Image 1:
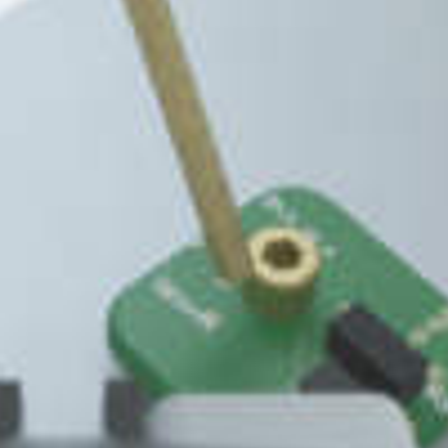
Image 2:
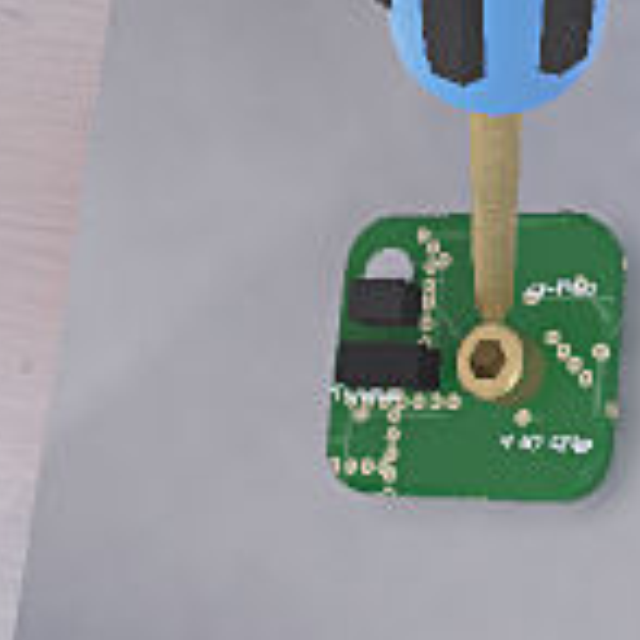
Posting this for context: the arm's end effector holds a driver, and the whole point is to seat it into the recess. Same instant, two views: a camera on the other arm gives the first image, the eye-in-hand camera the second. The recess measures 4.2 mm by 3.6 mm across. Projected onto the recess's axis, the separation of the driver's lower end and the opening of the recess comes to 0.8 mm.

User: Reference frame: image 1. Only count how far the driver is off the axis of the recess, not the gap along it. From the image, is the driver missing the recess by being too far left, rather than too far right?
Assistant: Yes
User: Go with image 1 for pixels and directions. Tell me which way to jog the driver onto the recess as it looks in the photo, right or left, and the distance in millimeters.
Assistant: Right, 3.7 millimeters
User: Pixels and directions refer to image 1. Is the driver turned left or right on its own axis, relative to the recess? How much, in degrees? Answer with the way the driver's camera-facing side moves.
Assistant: Can't tell exactly from this view: somewhere between 12 deg left and 17 deg right. A closer look or another angle would help.
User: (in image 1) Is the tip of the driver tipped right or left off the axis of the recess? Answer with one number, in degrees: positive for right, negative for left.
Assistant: 21
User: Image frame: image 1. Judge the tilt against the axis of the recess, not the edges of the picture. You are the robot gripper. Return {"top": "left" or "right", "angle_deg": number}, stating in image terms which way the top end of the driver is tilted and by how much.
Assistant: {"top": "left", "angle_deg": 21}
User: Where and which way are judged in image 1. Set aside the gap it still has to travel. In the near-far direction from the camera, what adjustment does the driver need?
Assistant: Move it farther from the camera.
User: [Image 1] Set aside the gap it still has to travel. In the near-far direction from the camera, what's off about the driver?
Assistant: It's too near the camera.
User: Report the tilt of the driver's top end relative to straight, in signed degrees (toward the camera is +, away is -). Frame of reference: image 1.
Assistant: -17°
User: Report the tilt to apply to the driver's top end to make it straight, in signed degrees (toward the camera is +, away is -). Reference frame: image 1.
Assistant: +17°
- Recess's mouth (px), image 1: (282, 254)
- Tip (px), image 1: (238, 274)
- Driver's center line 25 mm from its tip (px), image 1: (157, 37)
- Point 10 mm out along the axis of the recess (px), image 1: (291, 184)
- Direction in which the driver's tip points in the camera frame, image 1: [0.31, 0.78, 0.54]
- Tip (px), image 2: (493, 304)
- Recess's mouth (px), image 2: (487, 359)
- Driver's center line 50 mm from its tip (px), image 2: (495, 163)
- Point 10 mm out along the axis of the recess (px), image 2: (438, 340)
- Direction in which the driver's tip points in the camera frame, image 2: [0.00, 0.40, 0.92]
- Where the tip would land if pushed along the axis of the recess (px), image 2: (497, 306)
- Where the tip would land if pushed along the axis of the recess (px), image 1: (237, 279)
